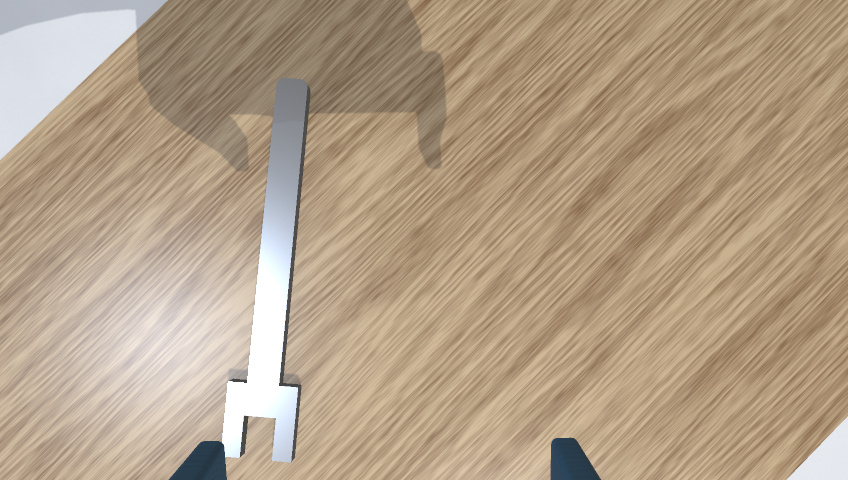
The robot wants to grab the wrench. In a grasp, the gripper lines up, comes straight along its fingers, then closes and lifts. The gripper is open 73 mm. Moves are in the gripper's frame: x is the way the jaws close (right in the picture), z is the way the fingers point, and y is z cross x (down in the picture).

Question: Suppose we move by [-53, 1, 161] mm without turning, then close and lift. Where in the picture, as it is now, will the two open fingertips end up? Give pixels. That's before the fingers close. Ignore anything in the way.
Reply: [212, 284] and [371, 282]

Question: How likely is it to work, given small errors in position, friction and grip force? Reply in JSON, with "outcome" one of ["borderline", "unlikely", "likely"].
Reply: {"outcome": "likely"}
